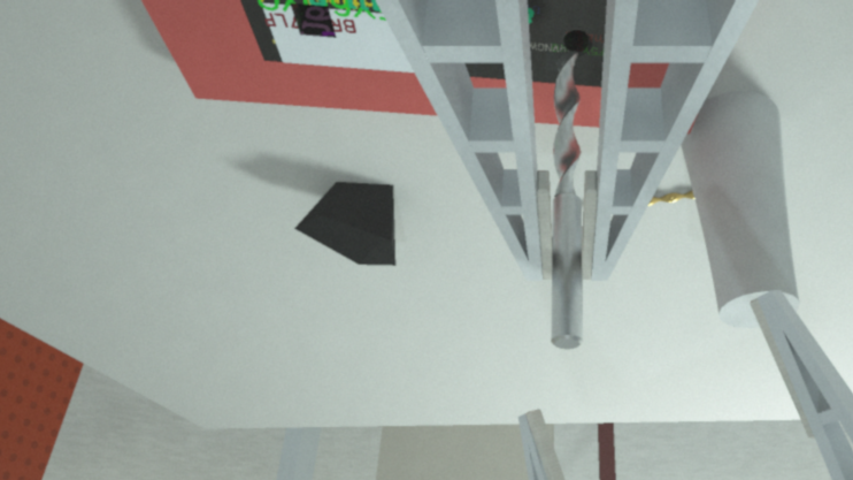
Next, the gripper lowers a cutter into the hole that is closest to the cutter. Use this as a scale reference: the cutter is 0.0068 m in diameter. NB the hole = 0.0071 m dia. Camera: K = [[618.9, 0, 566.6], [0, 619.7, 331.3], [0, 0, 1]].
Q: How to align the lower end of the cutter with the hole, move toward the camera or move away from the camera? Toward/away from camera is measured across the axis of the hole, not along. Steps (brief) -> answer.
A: Leading end at (567, 58), hole at (576, 43)
Gap along the axis ≈ 6.7 mm
Pushed straight in, it lands at (566, 40)
Its miss has a component of 2.8 px toward the camera
Scale that way ≈ 3.22 px/mm
Offset = 2.8 / 3.22 = 0.9 mm
Answer: away

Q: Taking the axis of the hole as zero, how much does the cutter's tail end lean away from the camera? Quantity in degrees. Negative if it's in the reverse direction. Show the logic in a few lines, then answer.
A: Leading end at (567, 58)
50 mm back along its center line: (567, 219)
If it were straight, that would be at (569, 214)
The difference has a component of 5.1 px away from the camera
At about 2.66 px/mm, that's 5.1 / 2.66 = 1.9 mm
Its tail end leans asin(1.9 / 50) = 2° that way, so its leading end points toward the camera
Answer: 2
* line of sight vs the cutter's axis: 42 degrees
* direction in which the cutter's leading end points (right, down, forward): [0.00, -0.92, 0.40]
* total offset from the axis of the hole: 2.7 mm
